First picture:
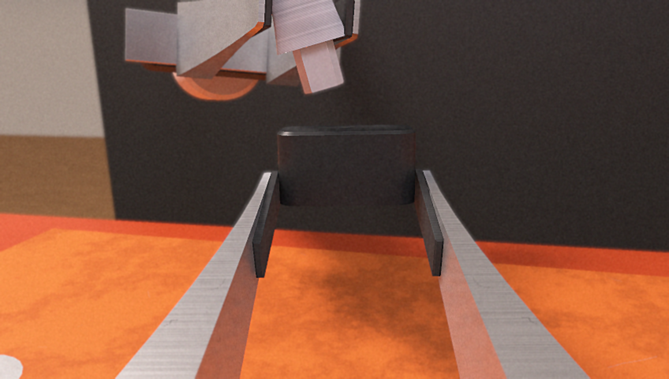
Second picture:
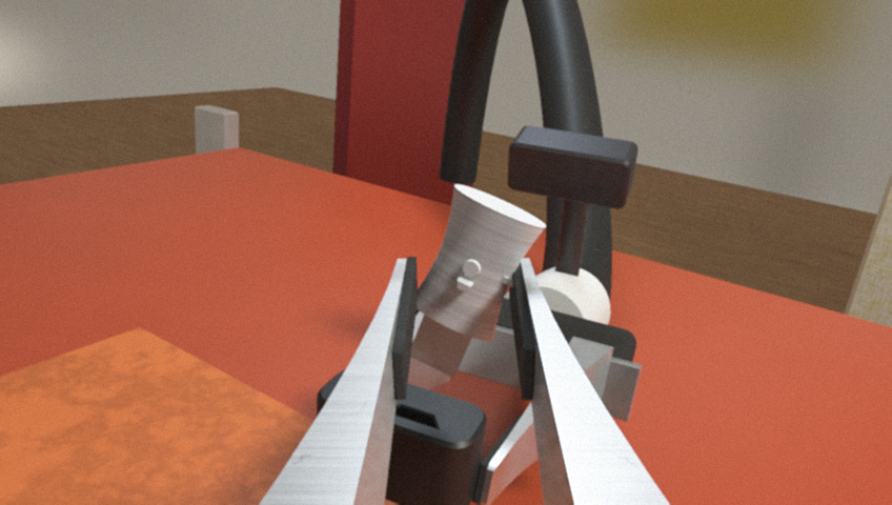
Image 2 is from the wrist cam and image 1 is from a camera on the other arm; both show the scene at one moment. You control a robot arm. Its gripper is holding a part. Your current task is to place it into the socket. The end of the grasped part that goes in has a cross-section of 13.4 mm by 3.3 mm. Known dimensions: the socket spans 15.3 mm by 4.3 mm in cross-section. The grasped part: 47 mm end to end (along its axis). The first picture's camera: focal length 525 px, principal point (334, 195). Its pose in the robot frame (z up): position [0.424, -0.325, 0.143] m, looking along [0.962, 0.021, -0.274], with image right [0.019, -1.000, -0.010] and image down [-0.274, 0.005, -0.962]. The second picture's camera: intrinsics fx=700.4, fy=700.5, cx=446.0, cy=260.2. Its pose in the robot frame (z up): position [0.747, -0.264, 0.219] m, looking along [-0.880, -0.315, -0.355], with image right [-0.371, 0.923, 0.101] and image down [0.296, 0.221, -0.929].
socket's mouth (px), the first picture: (331, 127)
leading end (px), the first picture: (324, 88)
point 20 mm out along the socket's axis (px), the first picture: (330, 66)
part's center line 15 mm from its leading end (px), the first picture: (311, 42)
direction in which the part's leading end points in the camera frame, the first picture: [0.27, 0.92, 0.27]
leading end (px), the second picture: (432, 363)
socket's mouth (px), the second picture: (413, 414)
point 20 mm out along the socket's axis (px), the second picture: (419, 348)
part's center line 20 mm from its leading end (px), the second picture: (459, 300)
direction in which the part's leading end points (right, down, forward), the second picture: [-0.34, 0.84, 0.41]
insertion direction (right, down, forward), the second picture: [-0.09, 0.91, 0.40]
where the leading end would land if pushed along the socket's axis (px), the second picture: (428, 405)
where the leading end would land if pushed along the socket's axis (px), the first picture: (325, 129)
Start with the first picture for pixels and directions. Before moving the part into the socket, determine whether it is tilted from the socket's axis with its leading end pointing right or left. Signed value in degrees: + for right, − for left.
15
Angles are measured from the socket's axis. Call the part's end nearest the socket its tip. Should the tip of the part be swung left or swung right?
It should be swung left.
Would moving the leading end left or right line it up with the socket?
right
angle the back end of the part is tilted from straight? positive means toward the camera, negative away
+3°
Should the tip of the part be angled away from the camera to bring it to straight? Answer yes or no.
no
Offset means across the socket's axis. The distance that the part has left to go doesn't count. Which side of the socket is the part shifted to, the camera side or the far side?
The camera side, 5.6 mm.
